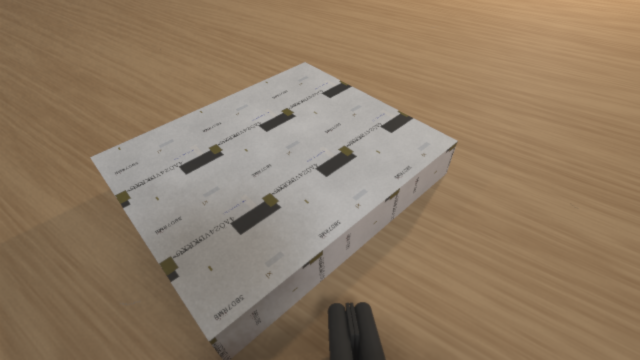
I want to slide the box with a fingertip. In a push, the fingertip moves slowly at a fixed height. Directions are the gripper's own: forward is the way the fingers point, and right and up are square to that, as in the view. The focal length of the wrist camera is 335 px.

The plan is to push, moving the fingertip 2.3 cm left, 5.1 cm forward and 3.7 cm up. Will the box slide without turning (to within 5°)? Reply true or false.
true

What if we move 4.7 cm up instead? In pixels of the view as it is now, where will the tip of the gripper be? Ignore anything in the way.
[347, 208]

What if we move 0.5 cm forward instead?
[348, 315]

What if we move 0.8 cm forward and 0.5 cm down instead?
[348, 321]
